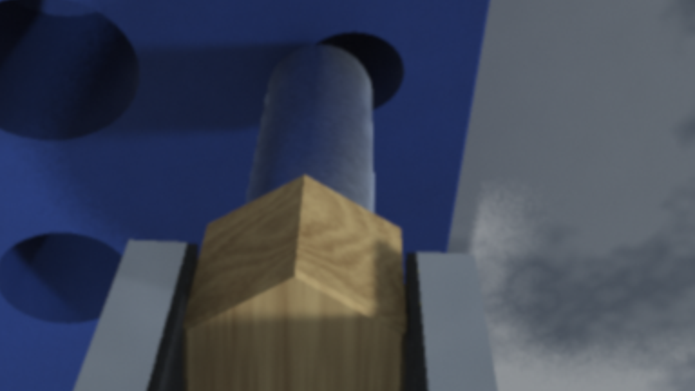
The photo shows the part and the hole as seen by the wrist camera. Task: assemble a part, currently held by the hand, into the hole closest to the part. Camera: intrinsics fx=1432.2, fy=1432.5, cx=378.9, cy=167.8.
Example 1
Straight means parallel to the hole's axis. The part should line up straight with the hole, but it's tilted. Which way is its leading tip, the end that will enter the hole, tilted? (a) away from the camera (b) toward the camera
a
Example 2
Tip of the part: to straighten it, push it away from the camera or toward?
Toward
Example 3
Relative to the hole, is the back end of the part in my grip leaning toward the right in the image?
No
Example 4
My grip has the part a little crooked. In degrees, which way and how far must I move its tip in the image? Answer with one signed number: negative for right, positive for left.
3°
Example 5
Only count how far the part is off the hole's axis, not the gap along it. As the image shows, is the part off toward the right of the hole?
No
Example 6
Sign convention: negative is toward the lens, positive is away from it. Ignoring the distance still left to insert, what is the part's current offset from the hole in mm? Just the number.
0.6
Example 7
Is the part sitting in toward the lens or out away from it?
out
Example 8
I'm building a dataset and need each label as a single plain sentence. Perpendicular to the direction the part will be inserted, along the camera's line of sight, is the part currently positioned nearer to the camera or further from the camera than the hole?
It is positioned further from the camera.
